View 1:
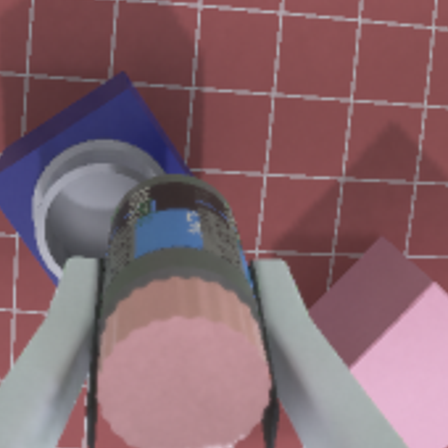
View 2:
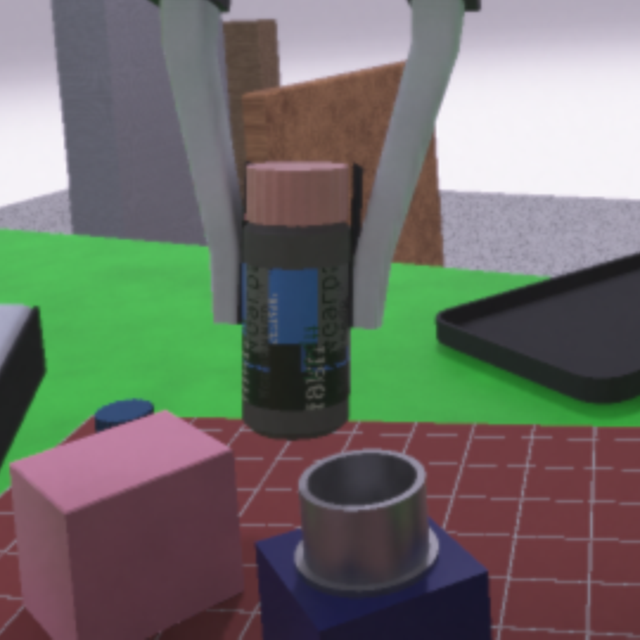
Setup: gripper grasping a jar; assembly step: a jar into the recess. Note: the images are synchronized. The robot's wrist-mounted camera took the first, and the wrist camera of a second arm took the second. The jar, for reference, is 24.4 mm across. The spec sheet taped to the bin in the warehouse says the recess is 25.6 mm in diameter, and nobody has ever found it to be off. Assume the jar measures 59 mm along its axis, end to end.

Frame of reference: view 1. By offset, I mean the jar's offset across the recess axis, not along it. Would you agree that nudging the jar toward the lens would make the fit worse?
Yes
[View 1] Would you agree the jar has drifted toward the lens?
Yes
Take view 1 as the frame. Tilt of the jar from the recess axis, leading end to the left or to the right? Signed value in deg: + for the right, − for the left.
4
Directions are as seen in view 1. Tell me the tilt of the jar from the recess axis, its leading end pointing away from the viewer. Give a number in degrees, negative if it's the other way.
-5
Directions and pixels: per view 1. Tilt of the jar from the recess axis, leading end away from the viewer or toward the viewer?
Toward
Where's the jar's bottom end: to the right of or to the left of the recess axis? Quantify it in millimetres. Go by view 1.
Right, 13.9 mm
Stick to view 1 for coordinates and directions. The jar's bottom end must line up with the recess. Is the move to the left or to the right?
Left
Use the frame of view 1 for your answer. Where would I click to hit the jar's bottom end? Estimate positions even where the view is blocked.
(172, 229)
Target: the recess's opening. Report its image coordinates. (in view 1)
(104, 230)
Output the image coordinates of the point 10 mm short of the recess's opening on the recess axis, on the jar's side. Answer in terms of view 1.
(104, 244)
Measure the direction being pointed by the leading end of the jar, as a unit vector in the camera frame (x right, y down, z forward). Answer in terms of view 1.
[-0.02, -0.19, 0.98]
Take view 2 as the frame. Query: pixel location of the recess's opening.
(361, 478)
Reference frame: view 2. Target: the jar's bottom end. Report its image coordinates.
(296, 424)
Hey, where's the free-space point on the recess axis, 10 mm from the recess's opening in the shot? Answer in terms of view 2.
(359, 436)
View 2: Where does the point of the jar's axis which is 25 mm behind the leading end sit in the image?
(296, 314)
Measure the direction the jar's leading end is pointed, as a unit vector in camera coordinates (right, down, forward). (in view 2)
[0.00, 1.00, -0.01]
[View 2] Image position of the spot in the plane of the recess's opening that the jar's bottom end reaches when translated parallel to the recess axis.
(301, 487)
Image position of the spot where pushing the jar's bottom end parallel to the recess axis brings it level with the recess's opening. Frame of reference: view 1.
(167, 210)
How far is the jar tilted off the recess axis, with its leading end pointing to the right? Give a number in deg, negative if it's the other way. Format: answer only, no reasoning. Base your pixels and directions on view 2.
-4
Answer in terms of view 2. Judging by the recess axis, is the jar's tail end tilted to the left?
No
